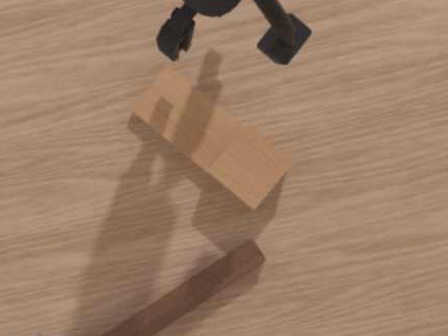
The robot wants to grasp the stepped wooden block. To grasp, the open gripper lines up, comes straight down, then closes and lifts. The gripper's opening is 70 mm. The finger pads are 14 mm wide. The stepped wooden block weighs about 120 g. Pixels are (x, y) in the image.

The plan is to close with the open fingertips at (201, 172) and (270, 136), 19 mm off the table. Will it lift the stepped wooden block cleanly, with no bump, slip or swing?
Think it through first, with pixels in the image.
Way in: clear.
The fingers overlap it by 26 mm from their tips.
Width at the pads: 59 mm
Once gripped, the pads press on it about 10° from head-on.
Weight: about 120 g
Center of mass: (226, 150), 7 mm horizontally from the middle of where it's gripped
The pads can hold that.
Answer: Yes.
